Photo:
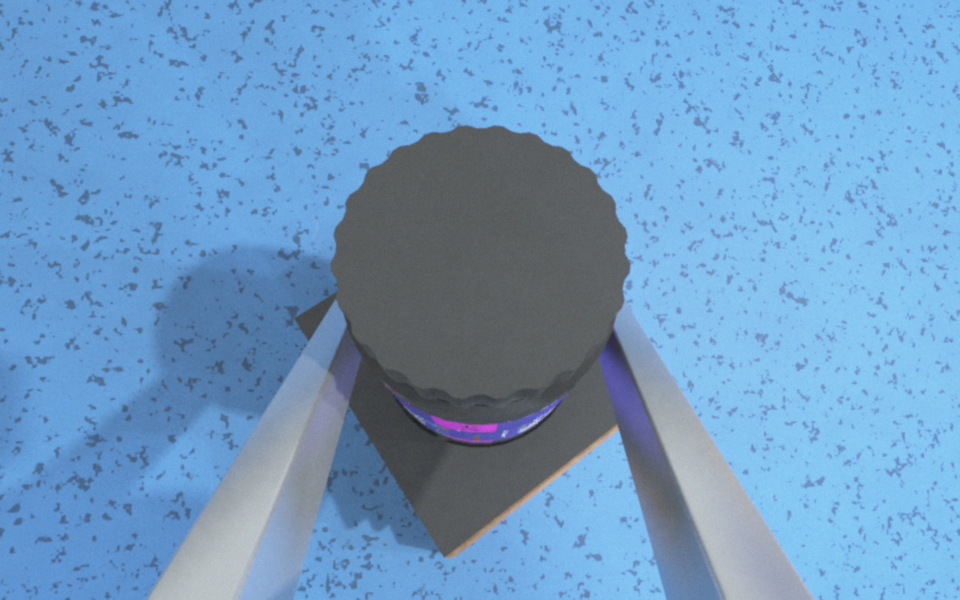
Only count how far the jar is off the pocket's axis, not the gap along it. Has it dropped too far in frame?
Yes
